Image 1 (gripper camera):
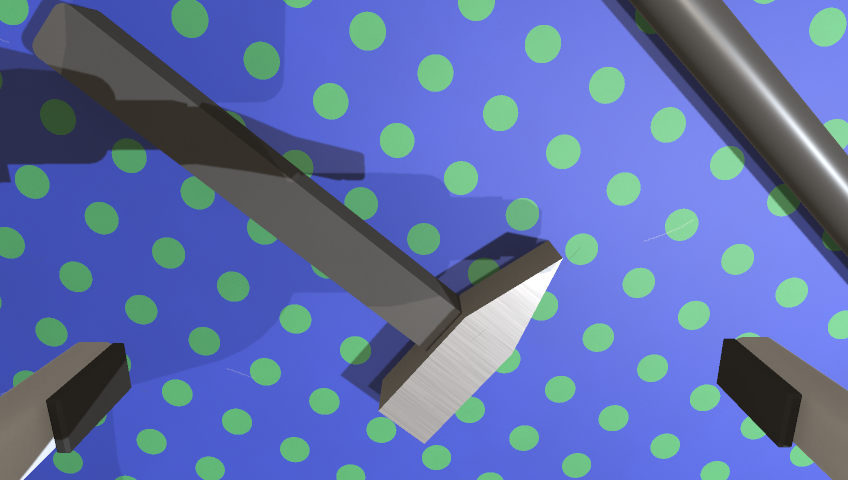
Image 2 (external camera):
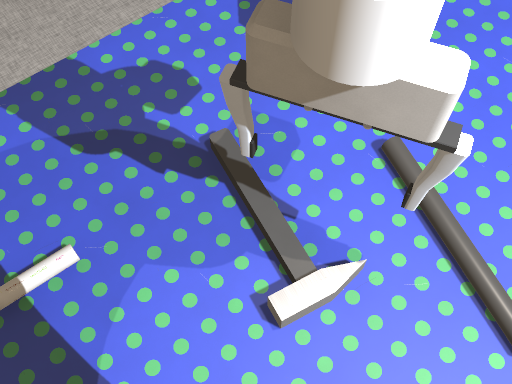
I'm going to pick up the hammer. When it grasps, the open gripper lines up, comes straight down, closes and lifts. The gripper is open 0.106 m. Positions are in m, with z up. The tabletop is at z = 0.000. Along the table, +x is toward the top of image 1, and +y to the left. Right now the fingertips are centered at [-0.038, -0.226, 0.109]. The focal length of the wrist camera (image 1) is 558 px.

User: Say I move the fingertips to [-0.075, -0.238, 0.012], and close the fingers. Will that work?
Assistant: Yes.

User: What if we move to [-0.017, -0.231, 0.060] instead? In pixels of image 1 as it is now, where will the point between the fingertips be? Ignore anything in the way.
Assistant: [439, 190]

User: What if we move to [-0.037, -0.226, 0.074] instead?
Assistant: [423, 284]
